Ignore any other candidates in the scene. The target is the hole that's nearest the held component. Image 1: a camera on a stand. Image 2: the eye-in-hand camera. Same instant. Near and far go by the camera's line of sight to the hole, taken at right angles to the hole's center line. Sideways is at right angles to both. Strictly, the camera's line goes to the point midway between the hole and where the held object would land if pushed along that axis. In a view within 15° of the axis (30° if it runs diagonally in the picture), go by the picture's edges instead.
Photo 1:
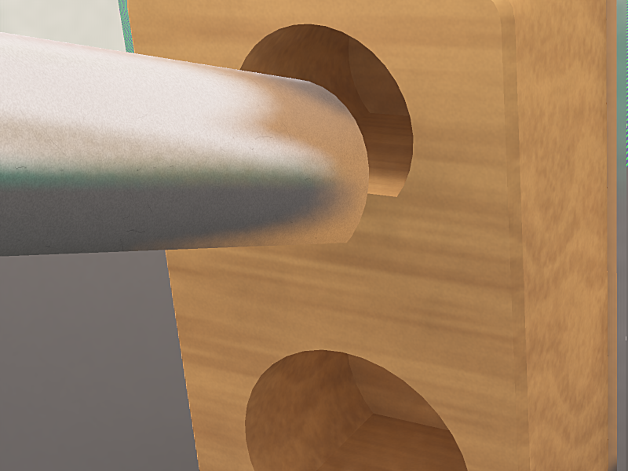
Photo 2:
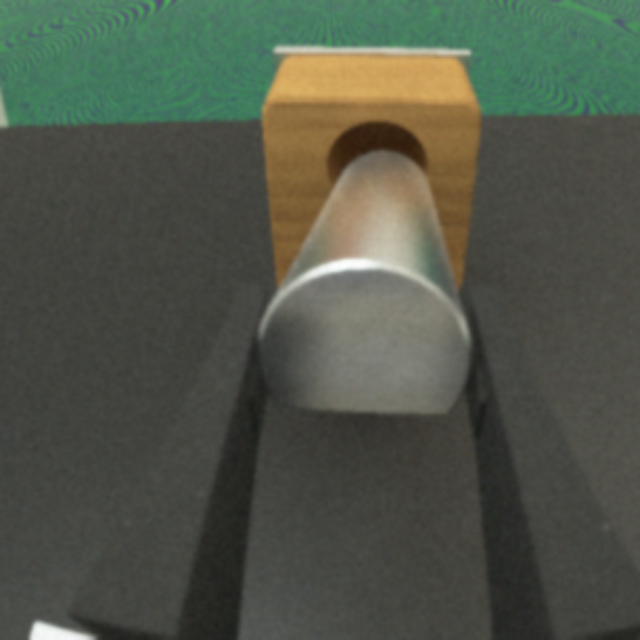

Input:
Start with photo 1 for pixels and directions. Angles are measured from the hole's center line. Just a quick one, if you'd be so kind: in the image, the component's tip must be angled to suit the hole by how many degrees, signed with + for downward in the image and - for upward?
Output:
-19°

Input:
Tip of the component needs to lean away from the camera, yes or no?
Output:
No

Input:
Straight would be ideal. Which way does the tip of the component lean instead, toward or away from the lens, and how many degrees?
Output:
Away from the lens, 9°

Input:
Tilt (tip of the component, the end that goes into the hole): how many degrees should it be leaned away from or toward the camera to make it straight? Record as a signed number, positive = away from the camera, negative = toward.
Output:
-9°

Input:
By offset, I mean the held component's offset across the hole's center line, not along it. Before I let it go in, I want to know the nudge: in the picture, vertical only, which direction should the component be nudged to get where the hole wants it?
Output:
Up

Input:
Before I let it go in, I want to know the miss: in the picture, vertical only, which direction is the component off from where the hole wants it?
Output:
Down

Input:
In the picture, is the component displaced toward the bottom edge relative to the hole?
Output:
Yes
